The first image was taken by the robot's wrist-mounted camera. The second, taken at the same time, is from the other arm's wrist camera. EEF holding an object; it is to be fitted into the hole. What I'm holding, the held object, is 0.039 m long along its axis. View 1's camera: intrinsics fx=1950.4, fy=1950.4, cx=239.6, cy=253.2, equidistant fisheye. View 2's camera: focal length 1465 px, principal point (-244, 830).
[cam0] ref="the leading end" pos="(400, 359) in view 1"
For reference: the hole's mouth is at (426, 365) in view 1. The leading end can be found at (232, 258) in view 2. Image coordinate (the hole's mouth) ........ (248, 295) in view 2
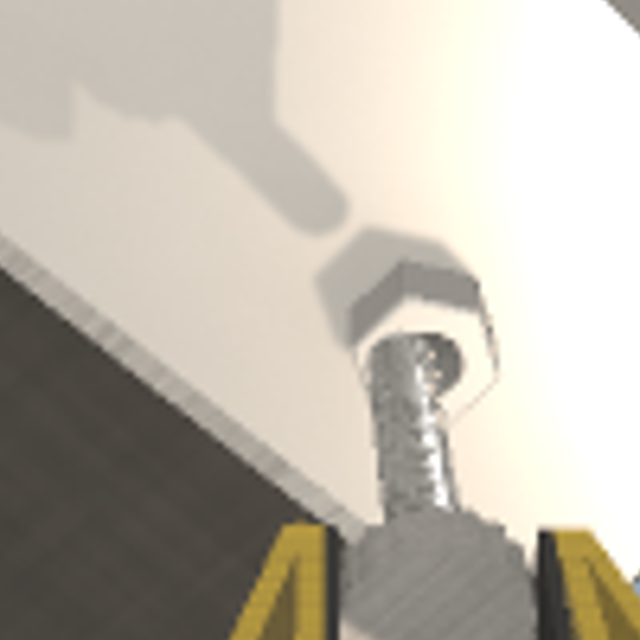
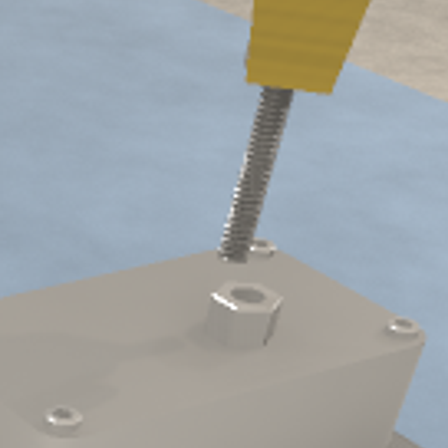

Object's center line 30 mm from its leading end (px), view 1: (427, 558)
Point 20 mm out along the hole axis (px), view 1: (438, 480)
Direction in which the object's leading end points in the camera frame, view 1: [0.00, -0.44, 0.90]
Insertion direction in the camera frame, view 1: [0.04, -0.42, 0.91]
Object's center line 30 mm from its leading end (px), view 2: (277, 93)
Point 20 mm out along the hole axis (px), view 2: (275, 193)
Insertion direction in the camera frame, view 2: [-0.02, 0.71, 0.70]
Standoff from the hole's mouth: 7.8 mm
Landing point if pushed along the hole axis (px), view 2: (222, 297)
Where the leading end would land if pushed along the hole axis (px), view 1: (396, 318)
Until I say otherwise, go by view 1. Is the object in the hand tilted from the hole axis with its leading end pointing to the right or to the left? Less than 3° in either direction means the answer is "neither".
neither
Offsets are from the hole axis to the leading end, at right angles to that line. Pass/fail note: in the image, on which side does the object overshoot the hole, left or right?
Left
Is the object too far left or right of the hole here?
left
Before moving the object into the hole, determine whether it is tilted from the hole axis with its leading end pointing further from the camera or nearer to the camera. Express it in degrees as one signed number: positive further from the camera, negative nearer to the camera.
-1.1
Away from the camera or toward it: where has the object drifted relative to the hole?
Toward it
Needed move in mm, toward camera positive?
-5.0 mm
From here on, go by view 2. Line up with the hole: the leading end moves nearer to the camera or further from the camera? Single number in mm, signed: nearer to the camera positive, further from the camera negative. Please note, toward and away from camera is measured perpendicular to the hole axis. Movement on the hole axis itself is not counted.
-2.8
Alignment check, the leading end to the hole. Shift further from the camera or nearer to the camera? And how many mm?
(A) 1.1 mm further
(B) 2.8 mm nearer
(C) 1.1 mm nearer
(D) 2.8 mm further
D
